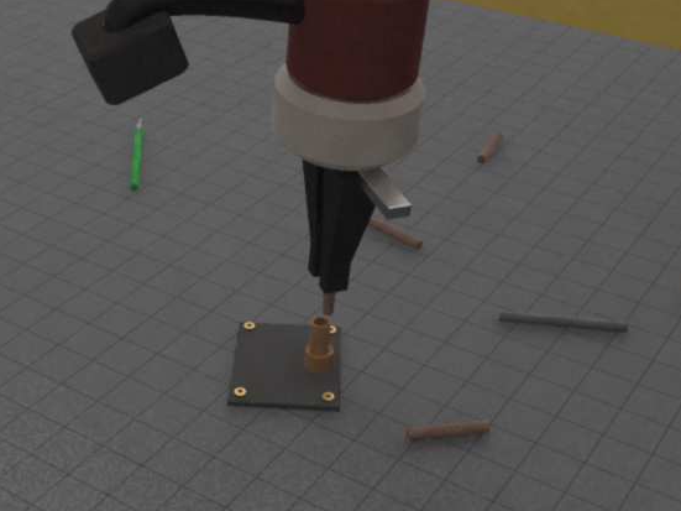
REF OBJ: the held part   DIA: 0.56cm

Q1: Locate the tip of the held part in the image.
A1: [327, 311]
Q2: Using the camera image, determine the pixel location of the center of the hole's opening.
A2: [320, 321]
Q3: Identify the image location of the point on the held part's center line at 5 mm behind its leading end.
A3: [328, 303]
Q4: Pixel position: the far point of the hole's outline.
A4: [320, 317]
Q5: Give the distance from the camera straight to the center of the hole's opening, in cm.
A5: 54.9 cm
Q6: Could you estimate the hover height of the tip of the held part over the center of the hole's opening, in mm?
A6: 4 mm
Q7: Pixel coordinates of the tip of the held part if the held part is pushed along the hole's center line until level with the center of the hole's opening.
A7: [327, 318]
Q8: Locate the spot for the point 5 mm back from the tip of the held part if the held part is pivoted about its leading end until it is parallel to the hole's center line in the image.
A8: [328, 302]
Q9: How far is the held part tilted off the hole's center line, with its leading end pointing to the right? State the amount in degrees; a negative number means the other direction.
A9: -2
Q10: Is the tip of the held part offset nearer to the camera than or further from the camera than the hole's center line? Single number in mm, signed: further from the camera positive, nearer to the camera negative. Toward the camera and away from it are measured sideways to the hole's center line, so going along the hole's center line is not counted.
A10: 3
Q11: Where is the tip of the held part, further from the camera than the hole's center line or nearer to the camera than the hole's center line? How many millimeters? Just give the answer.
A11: further, 3 mm
